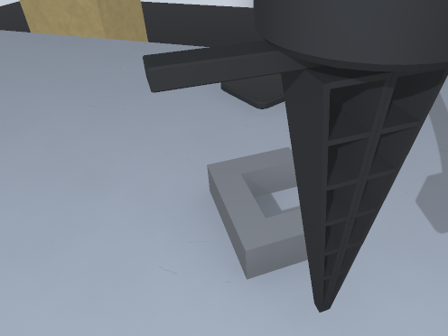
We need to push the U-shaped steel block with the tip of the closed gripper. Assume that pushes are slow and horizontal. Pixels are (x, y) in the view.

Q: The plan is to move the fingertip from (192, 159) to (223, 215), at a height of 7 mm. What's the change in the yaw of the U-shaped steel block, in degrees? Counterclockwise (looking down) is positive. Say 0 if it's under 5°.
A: 20

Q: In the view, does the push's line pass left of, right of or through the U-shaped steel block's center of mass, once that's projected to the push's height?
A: Left of it

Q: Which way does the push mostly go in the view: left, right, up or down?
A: down
